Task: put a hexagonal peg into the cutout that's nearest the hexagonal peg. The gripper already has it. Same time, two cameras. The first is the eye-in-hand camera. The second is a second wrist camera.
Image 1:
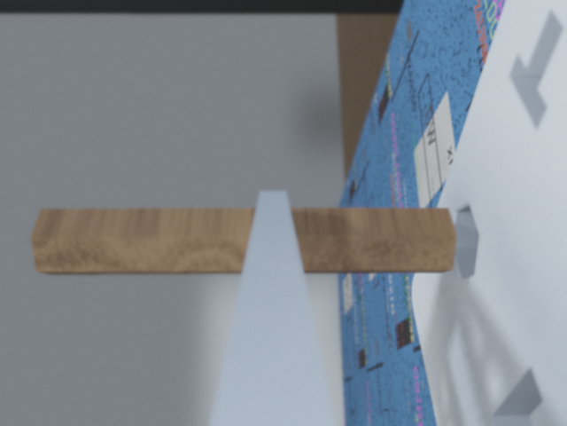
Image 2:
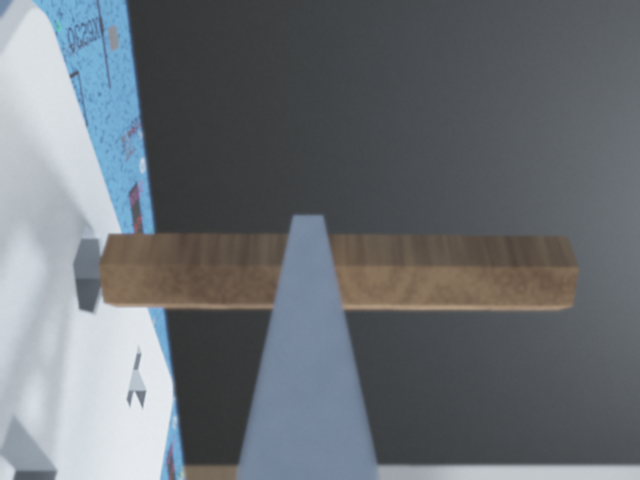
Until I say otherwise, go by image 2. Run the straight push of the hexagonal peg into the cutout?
Yes. It's lined up and straight, so push it straight in.
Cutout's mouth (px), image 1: [463, 241]
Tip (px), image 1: [445, 241]
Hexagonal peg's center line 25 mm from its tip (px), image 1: [297, 241]
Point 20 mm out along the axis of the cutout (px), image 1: [345, 242]
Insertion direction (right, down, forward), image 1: [1.00, 0.00, 0.02]
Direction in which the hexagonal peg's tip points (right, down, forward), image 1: [1.00, 0.00, 0.02]
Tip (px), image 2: [112, 271]
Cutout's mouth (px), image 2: [90, 272]
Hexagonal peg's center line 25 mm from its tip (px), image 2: [280, 272]
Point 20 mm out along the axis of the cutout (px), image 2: [226, 272]
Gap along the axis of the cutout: 3.1 mm
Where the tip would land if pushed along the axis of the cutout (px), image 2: [91, 271]
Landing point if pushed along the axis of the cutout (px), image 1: [463, 240]
